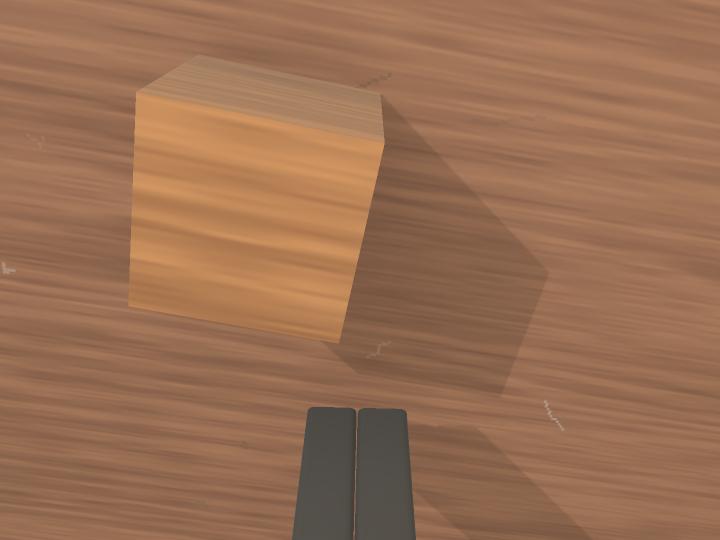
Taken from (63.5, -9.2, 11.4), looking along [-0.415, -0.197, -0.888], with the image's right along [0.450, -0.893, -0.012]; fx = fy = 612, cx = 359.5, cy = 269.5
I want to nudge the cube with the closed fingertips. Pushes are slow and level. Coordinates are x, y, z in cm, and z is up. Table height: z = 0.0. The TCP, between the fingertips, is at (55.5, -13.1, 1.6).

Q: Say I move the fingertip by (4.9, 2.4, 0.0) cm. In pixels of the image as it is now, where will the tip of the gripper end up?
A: (358, 184)

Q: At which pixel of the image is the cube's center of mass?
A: (264, 190)

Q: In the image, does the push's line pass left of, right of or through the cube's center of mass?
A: Right of it

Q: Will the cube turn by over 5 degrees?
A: Yes.
